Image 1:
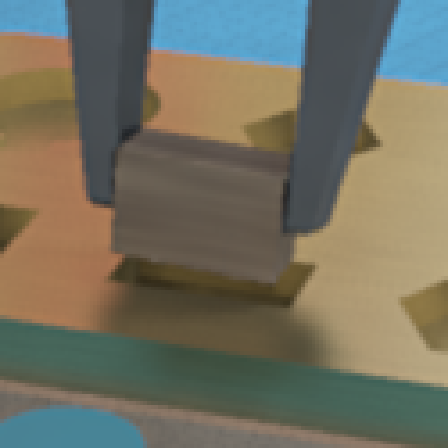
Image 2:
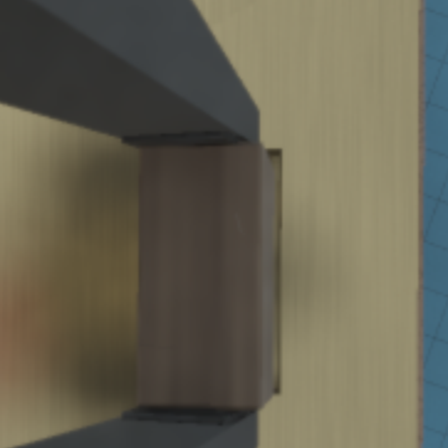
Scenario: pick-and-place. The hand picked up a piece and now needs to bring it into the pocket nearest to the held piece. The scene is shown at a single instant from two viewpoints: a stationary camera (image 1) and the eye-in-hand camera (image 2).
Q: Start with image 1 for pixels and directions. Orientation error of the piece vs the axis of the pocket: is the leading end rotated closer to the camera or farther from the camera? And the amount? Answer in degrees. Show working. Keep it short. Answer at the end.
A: If it were straight, the piece would be seen about 64° from end-on
It's seen about 70° from end-on
Its back end leans 70 - 64 = 6° farther from the camera, so its leading end points closer to the camera
Final answer: Closer, 6 degrees
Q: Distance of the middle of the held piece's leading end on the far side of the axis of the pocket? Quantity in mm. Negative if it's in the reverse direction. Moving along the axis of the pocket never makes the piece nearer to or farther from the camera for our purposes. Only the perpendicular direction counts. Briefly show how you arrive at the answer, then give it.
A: Leading end at [202, 257], pocket at [212, 272]
Gap along the axis ≈ 4.0 mm
Pushed straight in, it lands at [202, 273]
Its miss has a component of 1.1 px closer to the camera
Scale that way ≈ 2.0 px/mm
Offset = 1.1 / 2.0 = 0.6 mm
Final answer: -0.6
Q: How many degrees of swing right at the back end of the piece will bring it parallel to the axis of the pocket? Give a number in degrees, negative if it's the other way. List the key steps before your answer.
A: Leading end at [202, 257]
20 mm back along its center line: [210, 169]
If it were straight, that would be at [202, 172]
The difference has a component of 7.6 px right
At about 4.66 px/mm, that's 7.6 / 4.66 = 1.6 mm
Its back end leans asin(1.6 / 20) = 5° that way, so its leading end points left
Final answer: -5
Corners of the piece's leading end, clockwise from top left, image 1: [112, 253], [137, 230], [291, 260], [270, 284]
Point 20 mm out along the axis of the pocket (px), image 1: [212, 188]
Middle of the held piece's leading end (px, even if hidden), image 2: [221, 282]
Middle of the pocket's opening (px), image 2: [215, 271]
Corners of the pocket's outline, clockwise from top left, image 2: [149, 147], [281, 148], [281, 395], [148, 394]
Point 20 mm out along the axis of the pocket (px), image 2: [211, 270]
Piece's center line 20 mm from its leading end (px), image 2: [203, 276]
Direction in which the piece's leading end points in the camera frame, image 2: [0.12, 0.04, 0.99]
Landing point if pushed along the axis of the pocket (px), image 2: [221, 282]
